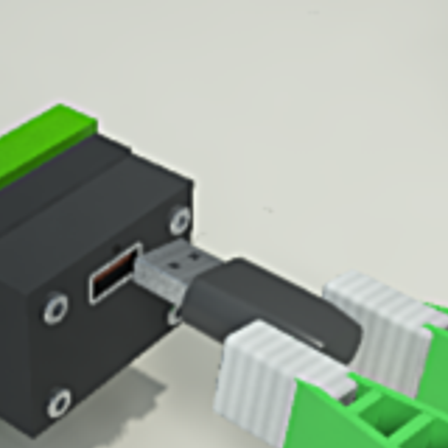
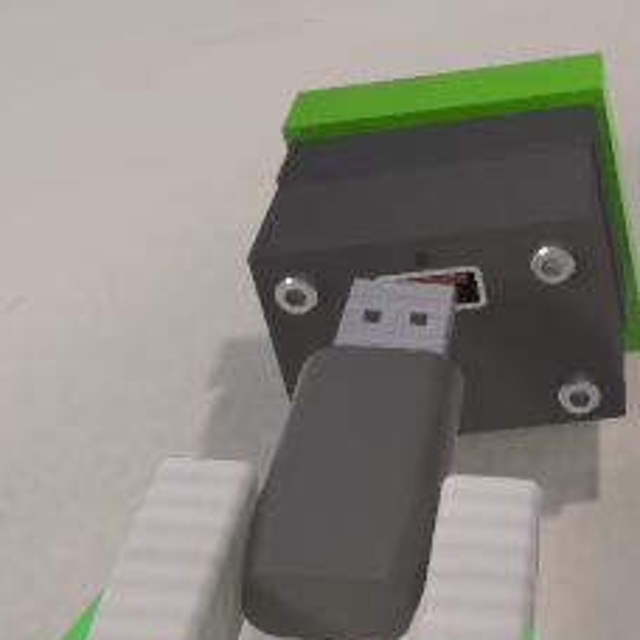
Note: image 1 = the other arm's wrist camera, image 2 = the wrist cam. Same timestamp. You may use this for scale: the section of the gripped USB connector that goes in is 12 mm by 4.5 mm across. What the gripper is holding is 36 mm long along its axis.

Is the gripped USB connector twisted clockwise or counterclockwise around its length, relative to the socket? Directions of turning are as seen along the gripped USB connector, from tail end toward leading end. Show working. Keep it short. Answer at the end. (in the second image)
Across its leading end, its midline runs from (354, 292) to (455, 299)
Matched to the socket, that would run from (355, 300) to (454, 290)
So it's rolled about 11° clockwise
So: clockwise
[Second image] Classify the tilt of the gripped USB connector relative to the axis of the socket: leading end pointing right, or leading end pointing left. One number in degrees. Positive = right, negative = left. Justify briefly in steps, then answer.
Leading end at (405, 295)
30 mm back along its center line: (344, 538)
If it were straight, that would be at (351, 536)
The difference has a component of 6.5 px left
At about 10.94 px/mm, that's 6.5 / 10.94 = 0.6 mm
Its tail end leans asin(0.6 / 30) = 1° that way, so its leading end points right
So: 1
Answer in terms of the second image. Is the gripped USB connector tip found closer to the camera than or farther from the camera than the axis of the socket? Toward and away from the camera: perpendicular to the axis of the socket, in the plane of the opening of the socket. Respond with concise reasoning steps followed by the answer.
The second image: leading end at (405, 295), socket at (430, 291)
The first image: leading end at (156, 258), socket at (115, 273)
Let g be the gap along the axis, d the offset away from the second image's camera, and s the offset to the right in the second image
s ≈ -2.9 mm
In the second image it looks 0.9 mm out along the axis: 0.67 g + 0.74 d + 0.01 s = 0.9
In the first image it looks -5.3 mm across the axis (down is positive): 0.91 d - 0.41 s = -5.3
Solving: g = 9.3 mm, d = -7.1 mm
So: closer
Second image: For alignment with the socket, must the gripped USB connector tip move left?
no
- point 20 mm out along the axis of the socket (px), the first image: (206, 320)
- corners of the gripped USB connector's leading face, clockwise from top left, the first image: (135, 257), (180, 237), (176, 260), (131, 280)
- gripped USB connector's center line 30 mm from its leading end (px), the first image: (302, 337)
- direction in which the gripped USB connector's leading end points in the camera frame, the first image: [-0.74, -0.36, 0.57]
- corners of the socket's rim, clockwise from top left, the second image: (378, 281), (474, 270), (481, 301), (386, 313)
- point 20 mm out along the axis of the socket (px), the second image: (404, 424)
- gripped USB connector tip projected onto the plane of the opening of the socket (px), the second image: (417, 242)
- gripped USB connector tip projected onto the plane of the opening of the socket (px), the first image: (115, 237)
